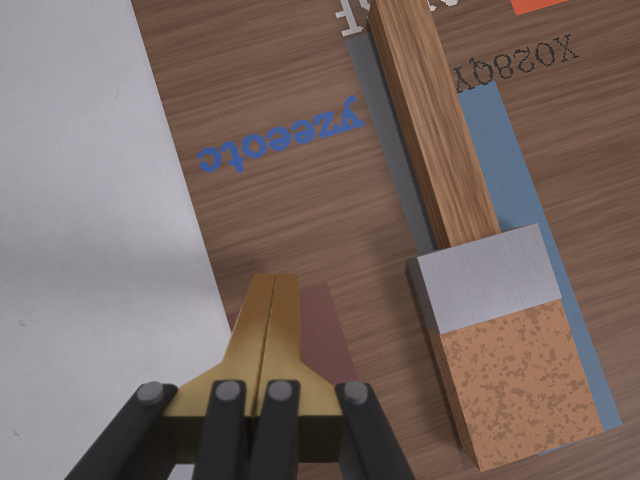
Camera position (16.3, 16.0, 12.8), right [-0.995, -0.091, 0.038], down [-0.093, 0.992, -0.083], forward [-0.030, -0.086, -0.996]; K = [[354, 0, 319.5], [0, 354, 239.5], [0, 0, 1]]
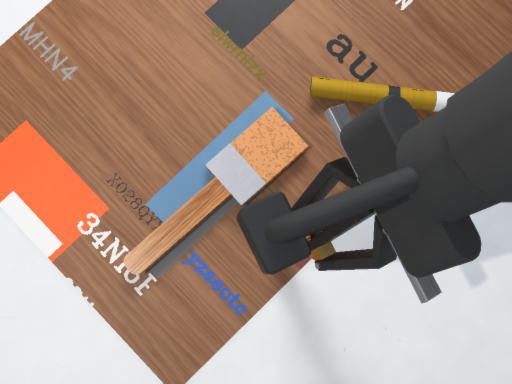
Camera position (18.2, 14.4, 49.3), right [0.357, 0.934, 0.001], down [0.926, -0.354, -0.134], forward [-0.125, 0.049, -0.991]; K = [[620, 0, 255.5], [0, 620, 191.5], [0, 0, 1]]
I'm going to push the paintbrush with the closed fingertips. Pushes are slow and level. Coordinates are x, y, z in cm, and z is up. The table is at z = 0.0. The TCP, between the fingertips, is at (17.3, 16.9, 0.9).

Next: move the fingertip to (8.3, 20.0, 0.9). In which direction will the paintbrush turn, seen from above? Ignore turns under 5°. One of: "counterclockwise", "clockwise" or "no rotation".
counterclockwise
